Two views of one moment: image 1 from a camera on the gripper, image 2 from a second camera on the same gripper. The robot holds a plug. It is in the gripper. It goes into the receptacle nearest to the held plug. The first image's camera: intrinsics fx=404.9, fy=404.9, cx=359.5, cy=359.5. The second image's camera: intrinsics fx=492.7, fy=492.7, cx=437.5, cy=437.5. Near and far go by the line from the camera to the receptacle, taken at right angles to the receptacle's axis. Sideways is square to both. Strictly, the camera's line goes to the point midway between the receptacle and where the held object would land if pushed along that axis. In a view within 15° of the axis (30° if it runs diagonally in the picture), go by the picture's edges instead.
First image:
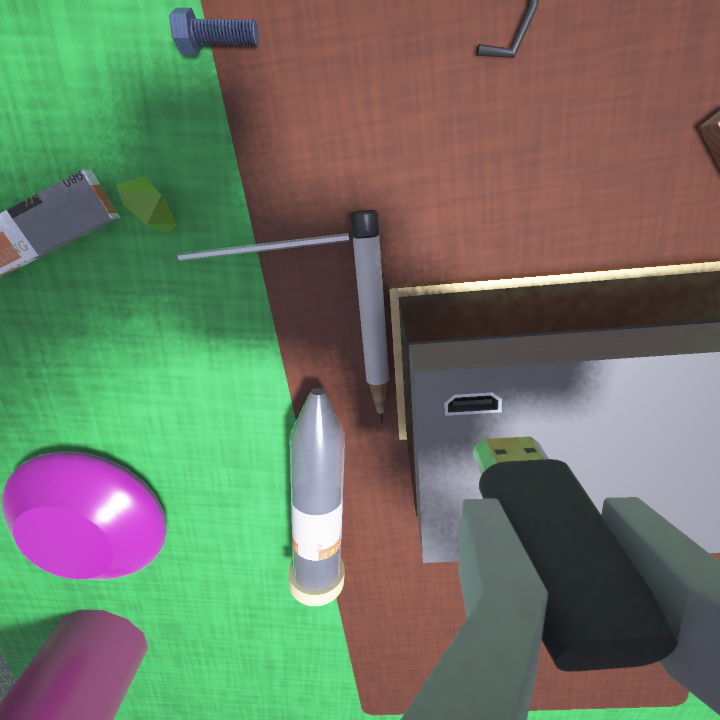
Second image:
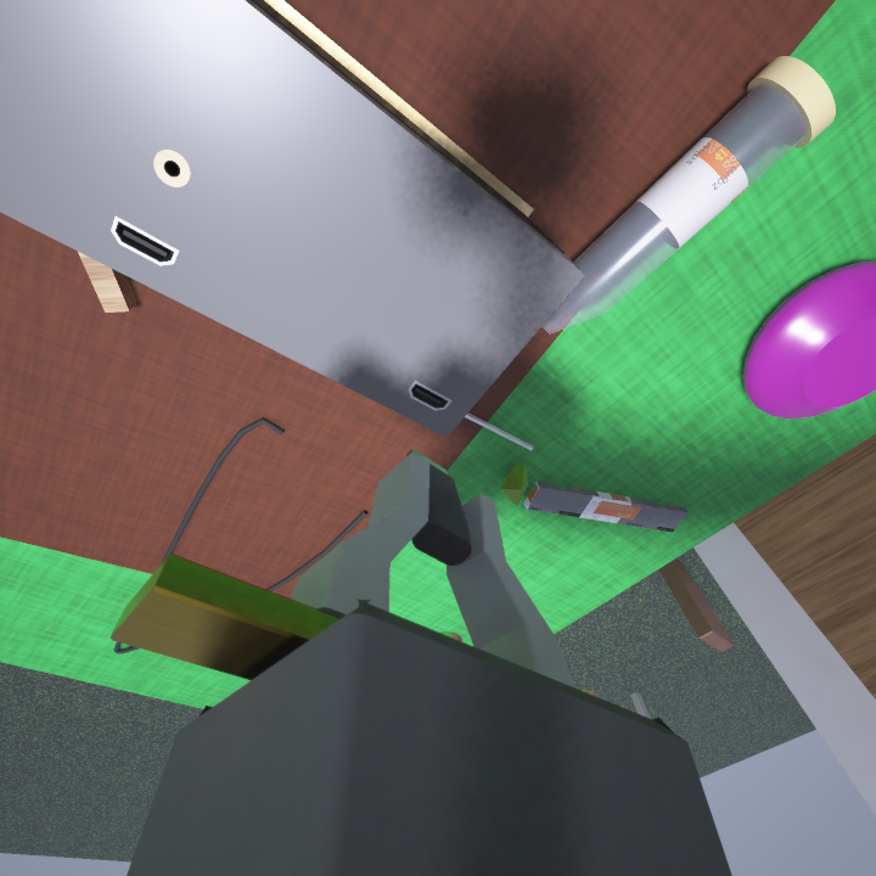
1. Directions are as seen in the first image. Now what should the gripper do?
Swing the plug's rear end 9° toward the camera, pivoting on its leading end. Twist it 5° counterclockwise, as seen from its rear end. Shift the plug 0.3 cm left and 0.6 cm away from the camera. Then guide it straight in.
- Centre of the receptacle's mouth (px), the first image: x=473, y=403
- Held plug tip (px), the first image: x=505, y=444
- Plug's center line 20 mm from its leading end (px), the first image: x=548, y=525
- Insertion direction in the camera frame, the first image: [0.04, -0.40, 0.92]
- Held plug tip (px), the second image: x=424, y=463
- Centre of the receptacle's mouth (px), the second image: x=428, y=397
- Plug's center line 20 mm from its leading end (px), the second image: x=432, y=499
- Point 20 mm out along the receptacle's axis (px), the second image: x=435, y=430
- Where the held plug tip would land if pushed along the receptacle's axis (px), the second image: x=416, y=410
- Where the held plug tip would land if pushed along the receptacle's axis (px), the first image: x=474, y=382

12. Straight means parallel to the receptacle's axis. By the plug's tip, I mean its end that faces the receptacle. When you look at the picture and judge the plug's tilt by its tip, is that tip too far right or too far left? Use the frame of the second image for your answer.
The tip is too far left.

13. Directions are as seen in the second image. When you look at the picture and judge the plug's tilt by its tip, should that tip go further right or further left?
The tip should go further right.
